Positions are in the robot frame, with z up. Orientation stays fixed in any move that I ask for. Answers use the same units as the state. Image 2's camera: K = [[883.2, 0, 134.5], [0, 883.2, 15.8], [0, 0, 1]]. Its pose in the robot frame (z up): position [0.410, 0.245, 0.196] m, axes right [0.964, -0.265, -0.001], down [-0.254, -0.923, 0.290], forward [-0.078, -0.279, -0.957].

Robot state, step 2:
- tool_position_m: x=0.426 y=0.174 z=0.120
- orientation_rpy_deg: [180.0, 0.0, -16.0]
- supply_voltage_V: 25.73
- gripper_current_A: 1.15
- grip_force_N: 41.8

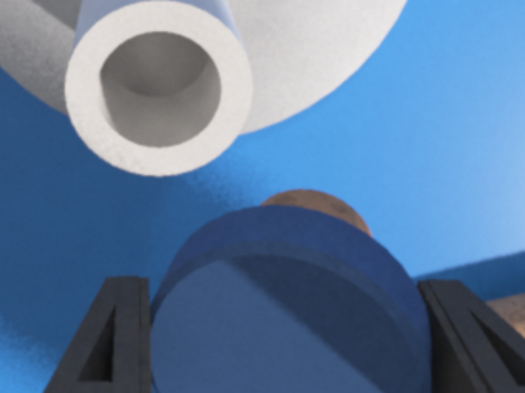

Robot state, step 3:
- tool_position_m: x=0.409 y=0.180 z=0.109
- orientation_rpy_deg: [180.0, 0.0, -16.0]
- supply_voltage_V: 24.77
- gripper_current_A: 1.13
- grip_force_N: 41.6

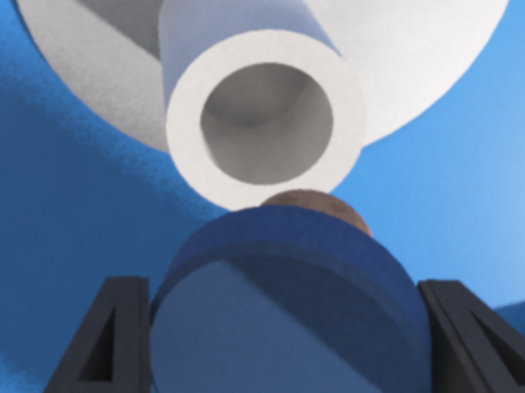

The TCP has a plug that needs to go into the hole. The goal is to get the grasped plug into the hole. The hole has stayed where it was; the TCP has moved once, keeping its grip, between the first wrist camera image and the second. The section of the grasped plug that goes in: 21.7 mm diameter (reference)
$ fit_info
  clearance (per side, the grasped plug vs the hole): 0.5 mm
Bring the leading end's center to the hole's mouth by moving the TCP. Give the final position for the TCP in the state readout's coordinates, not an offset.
x=0.409 y=0.182 z=0.074
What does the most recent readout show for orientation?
[180.0, 0.0, -16.0]
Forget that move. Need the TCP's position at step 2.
x=0.426 y=0.174 z=0.120
